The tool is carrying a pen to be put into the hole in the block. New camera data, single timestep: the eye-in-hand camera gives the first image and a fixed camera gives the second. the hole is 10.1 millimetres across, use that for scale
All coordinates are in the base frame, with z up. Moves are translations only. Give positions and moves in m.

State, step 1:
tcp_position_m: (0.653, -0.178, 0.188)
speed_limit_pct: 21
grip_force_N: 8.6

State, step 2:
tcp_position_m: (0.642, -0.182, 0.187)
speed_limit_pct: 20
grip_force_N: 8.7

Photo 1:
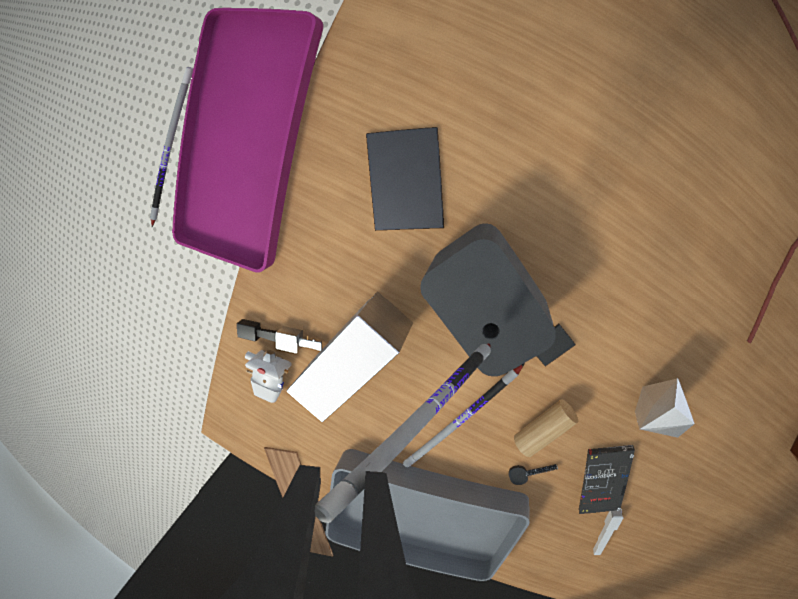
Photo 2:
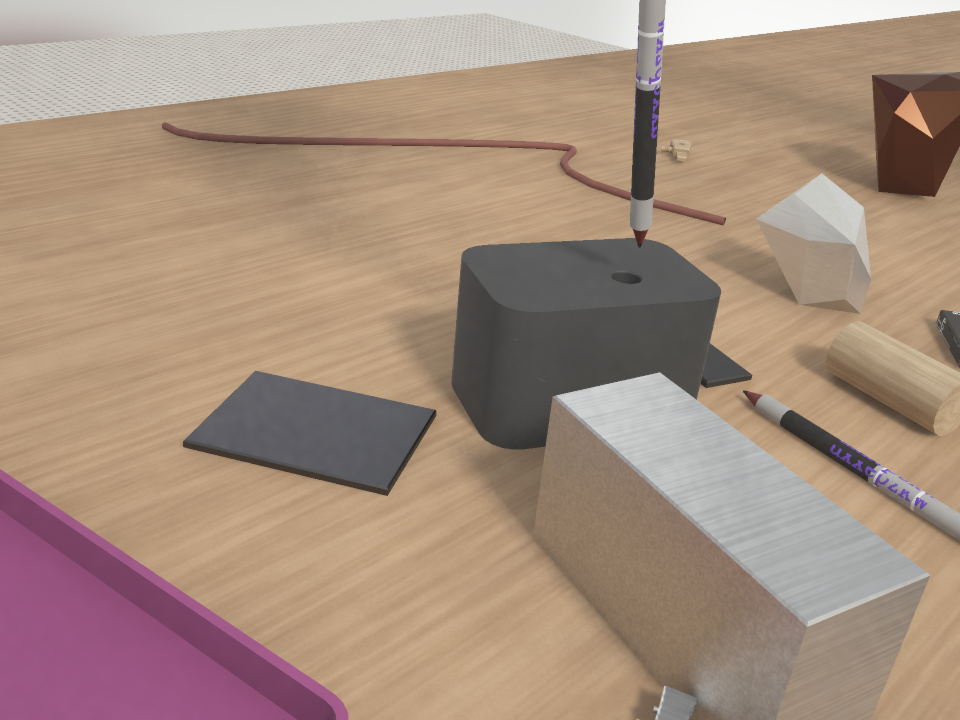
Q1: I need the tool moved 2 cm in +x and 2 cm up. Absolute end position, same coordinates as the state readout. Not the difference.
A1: (0.662, -0.182, 0.207)

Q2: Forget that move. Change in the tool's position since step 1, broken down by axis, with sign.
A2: (-0.011, -0.004, -0.001)
